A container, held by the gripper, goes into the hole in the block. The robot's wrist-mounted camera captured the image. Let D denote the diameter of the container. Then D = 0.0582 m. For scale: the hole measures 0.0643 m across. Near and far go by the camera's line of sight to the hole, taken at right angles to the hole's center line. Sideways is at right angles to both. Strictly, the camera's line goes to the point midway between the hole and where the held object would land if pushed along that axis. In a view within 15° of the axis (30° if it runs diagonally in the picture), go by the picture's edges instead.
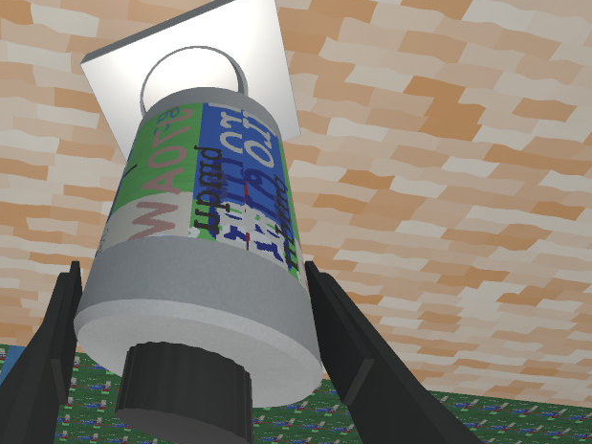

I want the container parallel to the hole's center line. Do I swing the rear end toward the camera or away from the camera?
Toward

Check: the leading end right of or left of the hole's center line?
Left

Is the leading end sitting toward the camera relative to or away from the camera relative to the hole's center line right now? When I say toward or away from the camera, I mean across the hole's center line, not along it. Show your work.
Leading end at (205, 145), hole at (193, 101)
Gap along the axis ≈ 76.6 mm
Pushed straight in, it lands at (182, 90)
Its miss has a component of 14.0 px toward the camera
Scale that way ≈ 1.5 px/mm
Offset = 14.0 / 1.5 = 9.3 mm
Answer: Toward

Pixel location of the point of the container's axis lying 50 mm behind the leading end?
(196, 249)

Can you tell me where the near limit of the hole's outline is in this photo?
(173, 54)

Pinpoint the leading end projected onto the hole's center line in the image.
(221, 159)

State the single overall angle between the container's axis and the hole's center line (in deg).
19°

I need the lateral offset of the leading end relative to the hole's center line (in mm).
10.0 mm
